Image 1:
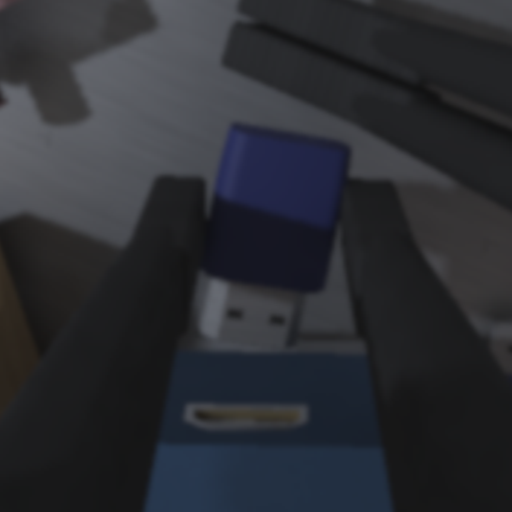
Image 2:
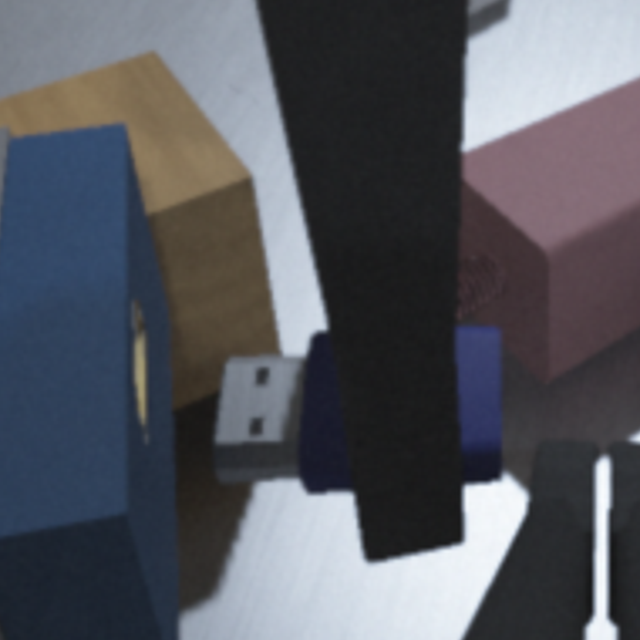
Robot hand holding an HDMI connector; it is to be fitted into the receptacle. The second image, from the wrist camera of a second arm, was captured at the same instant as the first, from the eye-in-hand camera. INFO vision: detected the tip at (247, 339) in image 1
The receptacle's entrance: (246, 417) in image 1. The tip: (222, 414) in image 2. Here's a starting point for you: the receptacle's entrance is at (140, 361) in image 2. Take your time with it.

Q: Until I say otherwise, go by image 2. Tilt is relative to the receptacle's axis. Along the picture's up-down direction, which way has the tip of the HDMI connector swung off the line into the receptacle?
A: Upward
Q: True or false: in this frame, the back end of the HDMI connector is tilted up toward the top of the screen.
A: False
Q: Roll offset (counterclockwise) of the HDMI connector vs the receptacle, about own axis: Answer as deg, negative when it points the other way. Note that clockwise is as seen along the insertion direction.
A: 9.3
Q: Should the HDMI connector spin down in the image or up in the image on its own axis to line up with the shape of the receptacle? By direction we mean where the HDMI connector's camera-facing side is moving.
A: Up
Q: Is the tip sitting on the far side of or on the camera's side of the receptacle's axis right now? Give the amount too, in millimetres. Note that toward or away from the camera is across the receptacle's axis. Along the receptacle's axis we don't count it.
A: 7 mm to the far side
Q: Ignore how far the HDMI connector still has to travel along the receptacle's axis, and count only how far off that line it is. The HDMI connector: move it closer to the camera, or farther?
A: Closer
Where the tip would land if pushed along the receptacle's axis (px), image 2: (156, 425)
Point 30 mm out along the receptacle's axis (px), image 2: (432, 312)
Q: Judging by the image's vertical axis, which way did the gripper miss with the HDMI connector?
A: Down
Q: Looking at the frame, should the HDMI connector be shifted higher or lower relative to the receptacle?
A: Higher
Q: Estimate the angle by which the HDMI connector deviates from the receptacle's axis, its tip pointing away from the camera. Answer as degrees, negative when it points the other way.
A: 7.9
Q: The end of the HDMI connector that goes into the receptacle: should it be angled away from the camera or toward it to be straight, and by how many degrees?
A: Toward the camera, 7.9°
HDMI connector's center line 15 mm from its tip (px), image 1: (269, 238)
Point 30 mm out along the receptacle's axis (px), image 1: (249, 197)
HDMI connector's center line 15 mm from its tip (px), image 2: (363, 408)
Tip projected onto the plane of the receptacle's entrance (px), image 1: (247, 386)
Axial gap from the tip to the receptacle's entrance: 7 mm
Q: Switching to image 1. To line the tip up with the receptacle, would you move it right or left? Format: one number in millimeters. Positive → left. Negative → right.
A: 0
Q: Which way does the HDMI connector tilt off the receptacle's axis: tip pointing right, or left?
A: Left
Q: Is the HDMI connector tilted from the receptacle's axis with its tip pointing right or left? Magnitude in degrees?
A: 11.1° left
